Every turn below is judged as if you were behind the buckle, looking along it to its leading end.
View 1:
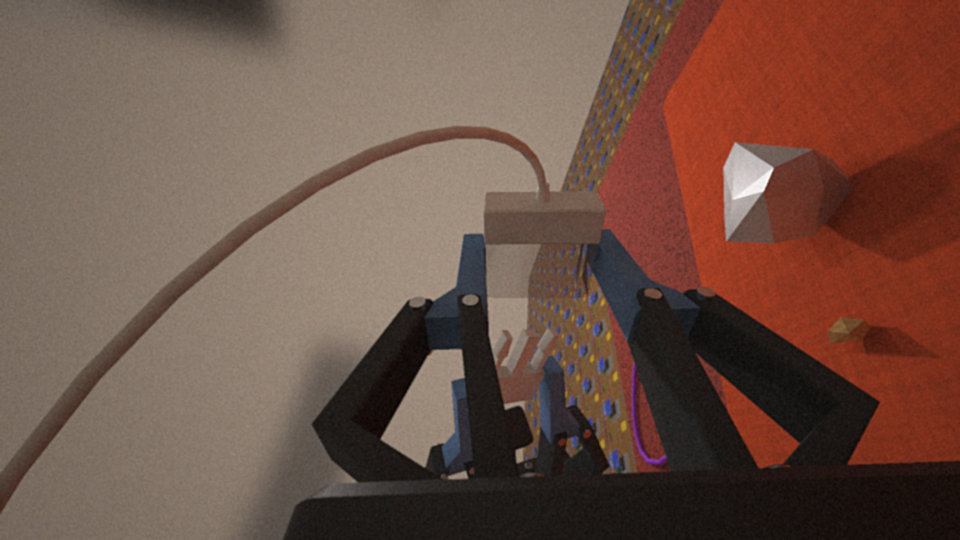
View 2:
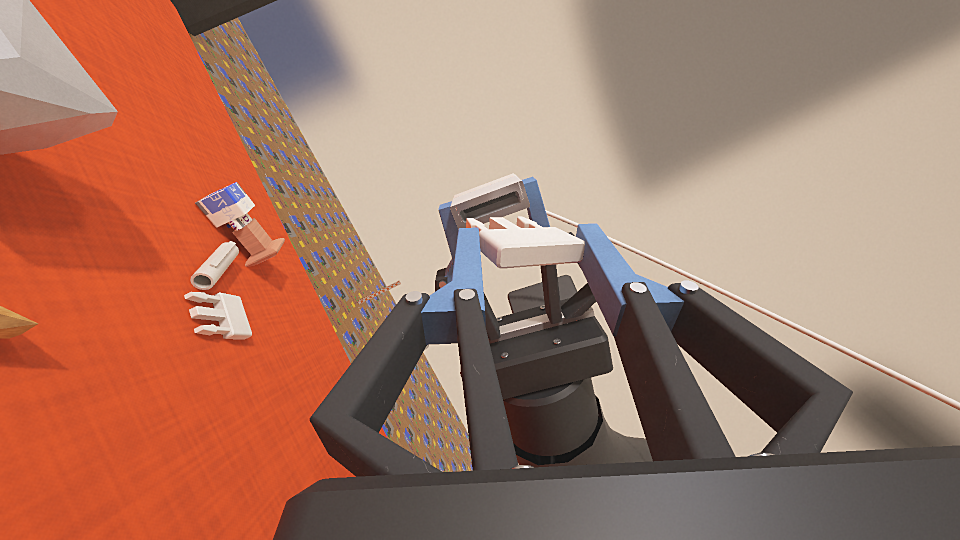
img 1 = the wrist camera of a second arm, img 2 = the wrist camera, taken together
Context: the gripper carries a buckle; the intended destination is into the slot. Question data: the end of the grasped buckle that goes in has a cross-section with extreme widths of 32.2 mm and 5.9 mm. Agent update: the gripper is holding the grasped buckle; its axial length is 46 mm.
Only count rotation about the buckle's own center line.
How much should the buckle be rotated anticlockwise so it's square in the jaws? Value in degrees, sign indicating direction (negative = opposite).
5
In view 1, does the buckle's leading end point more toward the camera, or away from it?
toward
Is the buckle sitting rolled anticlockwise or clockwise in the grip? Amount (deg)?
clockwise, 5°
